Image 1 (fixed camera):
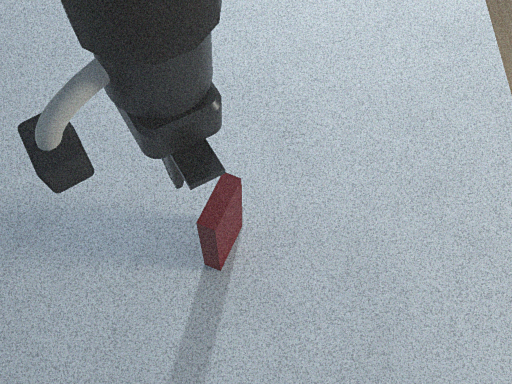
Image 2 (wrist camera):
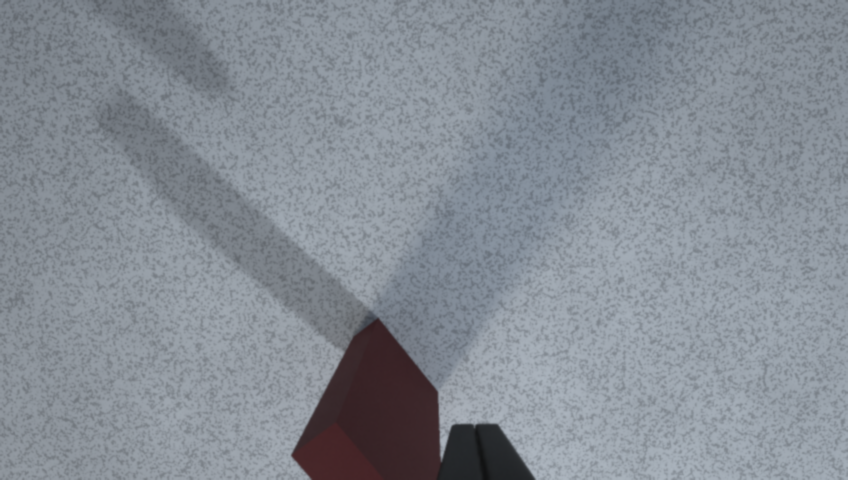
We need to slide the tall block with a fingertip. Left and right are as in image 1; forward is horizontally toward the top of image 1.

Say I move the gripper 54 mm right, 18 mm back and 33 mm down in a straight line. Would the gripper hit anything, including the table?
Yes
